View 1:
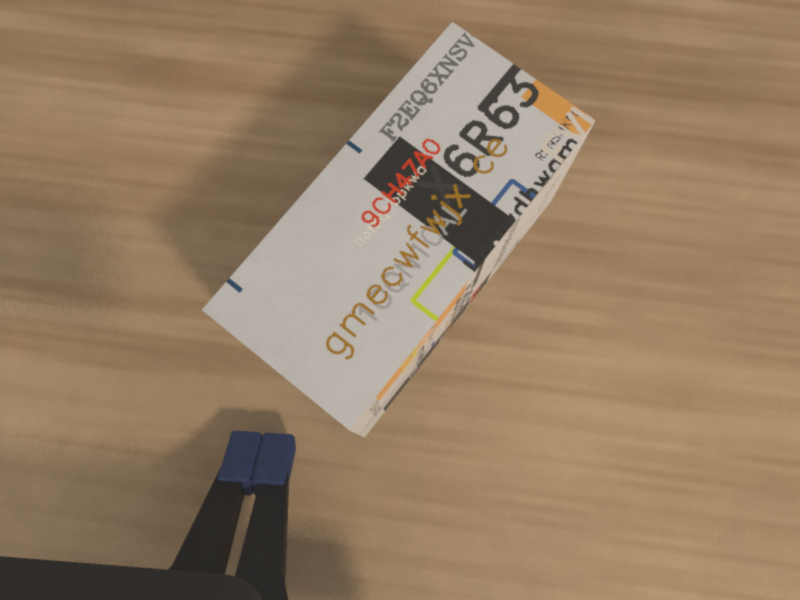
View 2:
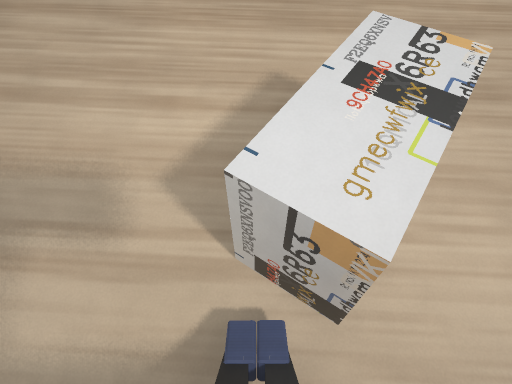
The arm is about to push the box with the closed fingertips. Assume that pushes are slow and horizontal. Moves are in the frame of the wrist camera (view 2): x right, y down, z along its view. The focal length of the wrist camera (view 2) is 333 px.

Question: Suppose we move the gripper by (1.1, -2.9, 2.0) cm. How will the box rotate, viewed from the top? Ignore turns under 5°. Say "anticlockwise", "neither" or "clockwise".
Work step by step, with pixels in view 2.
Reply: The push goes from (256, 328) to (286, 230).
In view 2, it goes mostly up.
The center of mass is at (356, 159). Projected to the push's height, it's at (344, 190).
The push's line passes left of the center of mass.
Pushing up, left of the center of mass, turns it clockwise.
Answer: clockwise

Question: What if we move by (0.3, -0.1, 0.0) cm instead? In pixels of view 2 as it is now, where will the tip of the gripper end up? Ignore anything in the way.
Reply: (266, 326)

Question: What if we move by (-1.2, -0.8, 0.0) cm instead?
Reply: (217, 304)
